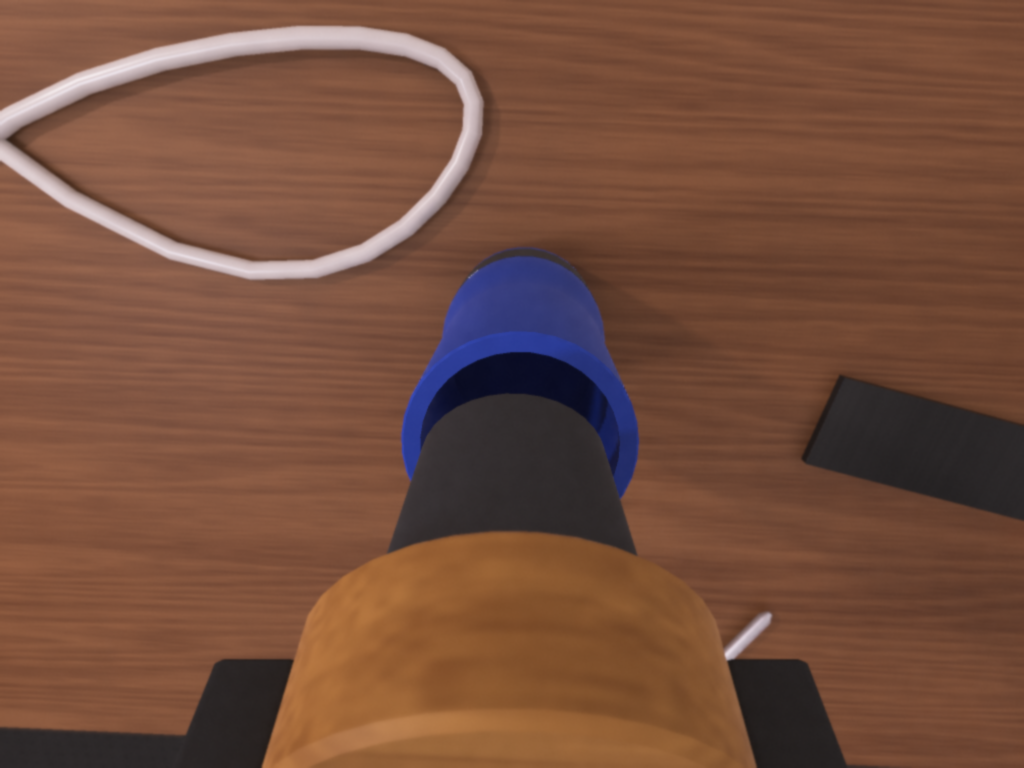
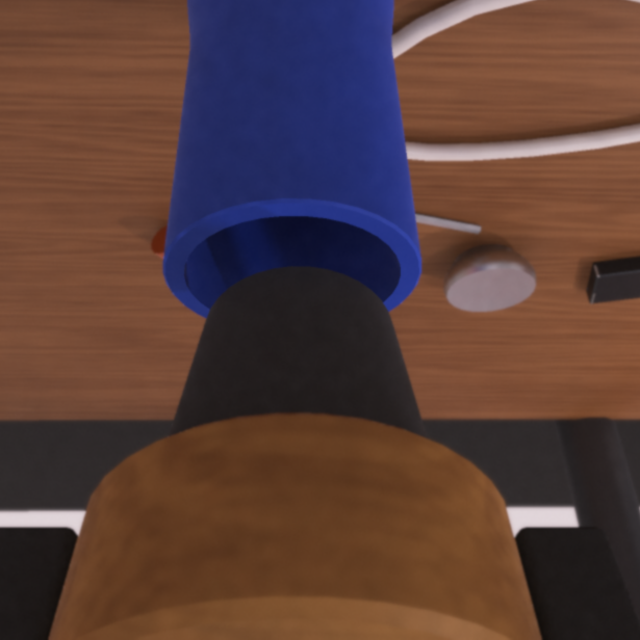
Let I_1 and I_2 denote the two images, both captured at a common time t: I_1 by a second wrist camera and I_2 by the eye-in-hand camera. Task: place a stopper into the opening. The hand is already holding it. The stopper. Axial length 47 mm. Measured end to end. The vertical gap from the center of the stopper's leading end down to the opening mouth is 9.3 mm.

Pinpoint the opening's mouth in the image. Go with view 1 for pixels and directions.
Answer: (519, 448)
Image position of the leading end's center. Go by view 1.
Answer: (513, 466)
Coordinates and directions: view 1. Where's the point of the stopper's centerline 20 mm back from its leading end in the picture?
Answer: (512, 582)
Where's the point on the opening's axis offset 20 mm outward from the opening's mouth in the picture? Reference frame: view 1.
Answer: (517, 510)
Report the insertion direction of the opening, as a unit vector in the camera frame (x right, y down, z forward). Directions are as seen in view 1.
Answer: [0.02, -0.32, 0.95]
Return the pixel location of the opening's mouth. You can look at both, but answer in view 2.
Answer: (292, 279)
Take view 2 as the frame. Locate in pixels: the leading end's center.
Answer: (299, 339)
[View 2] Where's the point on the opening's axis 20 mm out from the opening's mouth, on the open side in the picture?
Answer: (293, 408)
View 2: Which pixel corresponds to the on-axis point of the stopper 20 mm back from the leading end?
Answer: (297, 459)
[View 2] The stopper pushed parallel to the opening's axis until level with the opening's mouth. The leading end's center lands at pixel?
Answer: (298, 283)
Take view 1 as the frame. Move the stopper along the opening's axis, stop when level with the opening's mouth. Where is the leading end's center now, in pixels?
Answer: (514, 441)
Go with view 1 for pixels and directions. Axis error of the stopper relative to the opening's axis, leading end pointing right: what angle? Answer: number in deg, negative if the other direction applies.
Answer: -2
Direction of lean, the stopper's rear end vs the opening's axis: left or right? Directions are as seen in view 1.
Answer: Right
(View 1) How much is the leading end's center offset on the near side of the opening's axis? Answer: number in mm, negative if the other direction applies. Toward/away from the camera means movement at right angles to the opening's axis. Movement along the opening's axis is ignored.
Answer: 1
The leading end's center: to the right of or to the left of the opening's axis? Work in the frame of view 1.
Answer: Left
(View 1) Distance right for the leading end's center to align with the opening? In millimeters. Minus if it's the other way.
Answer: 1
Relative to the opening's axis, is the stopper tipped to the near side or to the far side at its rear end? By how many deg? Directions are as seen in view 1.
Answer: 19 deg to the far side
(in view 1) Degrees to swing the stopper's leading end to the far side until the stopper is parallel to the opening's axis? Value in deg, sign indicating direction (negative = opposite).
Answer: 19
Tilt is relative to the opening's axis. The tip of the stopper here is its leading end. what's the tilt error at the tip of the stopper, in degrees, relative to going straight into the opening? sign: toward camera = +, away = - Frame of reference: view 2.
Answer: -19°
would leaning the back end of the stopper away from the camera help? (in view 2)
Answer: yes
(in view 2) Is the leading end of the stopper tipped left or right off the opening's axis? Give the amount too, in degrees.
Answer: 1 deg right
